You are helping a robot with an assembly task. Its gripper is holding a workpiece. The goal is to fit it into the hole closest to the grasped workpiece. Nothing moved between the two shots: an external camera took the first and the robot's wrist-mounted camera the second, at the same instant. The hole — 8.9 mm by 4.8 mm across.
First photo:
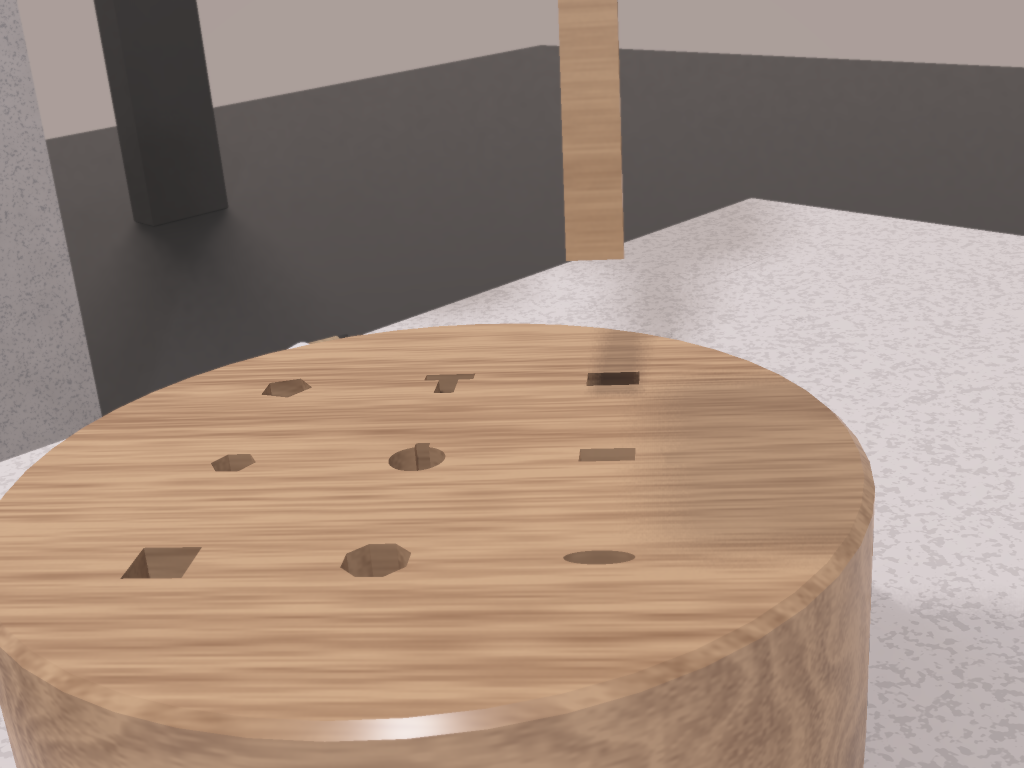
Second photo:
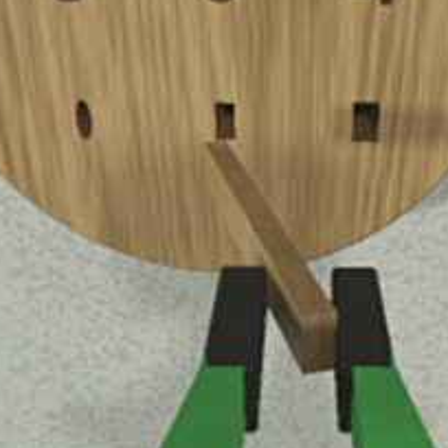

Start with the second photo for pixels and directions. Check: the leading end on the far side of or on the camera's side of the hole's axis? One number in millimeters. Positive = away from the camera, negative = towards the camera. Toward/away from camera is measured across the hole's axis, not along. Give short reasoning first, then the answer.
The second photo: leading end at [215, 162], hole at [225, 121]
The first photo: leading end at [595, 259], hole at [607, 454]
Let g be the gap along the axis, d the offset away from the second photo's camera, and s the offset to the right in the second photo
s ≈ 0.6 mm
In the second photo it looks 8.2 mm out along the axis: 0.28 g + 0.96 d - 0.01 s = 8.2
In the first photo it looks 29.2 mm out along the axis: 0.91 g - 0.15 d + 0.39 s = 29.2
Solving: g = 31.7 mm, d = -0.7 mm
Answer: -0.7

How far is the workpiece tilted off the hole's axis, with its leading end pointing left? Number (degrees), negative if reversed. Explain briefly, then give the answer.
Leading end at [215, 162]
50 mm back along its center line: [275, 266]
If it were straight, that would be at [185, 269]
The difference has a component of 85.5 px right
At about 6.8 px/mm, that's 85.5 / 6.8 = 12.6 mm
Its rear end leans asin(12.6 / 50) = 15° that way, so its leading end points left
Answer: 15
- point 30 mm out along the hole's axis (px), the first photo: [598, 272]
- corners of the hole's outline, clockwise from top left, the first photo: [580, 448], [635, 447], [635, 460], [578, 461]
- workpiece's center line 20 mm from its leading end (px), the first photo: [591, 124]
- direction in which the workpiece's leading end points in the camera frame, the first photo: [0.04, 0.99, 0.11]
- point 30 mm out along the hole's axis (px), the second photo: [213, 161]
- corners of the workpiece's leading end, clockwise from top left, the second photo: [203, 142], [226, 140], [227, 181], [206, 183]
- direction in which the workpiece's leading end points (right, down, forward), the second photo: [-0.27, -0.47, 0.84]
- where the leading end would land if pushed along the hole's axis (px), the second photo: [228, 119]
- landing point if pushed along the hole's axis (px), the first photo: [604, 452]

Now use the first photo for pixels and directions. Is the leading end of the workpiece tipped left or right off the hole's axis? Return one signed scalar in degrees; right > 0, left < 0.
-1

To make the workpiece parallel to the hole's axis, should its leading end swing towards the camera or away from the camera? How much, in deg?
15° away
